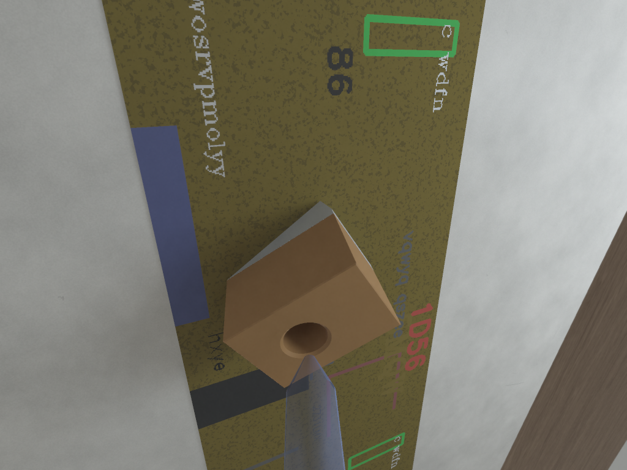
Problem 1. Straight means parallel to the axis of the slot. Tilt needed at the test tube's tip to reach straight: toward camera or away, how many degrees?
Toward, 6°
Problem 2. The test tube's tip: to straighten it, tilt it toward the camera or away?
Toward, by 6°.
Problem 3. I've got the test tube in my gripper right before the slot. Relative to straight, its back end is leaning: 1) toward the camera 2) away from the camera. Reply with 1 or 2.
1
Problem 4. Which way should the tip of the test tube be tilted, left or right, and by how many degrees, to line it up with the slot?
Left, 6 degrees
